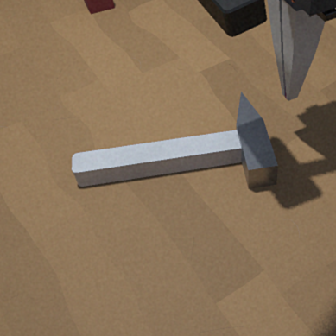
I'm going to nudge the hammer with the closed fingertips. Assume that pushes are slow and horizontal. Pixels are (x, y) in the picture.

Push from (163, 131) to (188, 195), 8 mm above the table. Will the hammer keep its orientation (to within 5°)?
No.
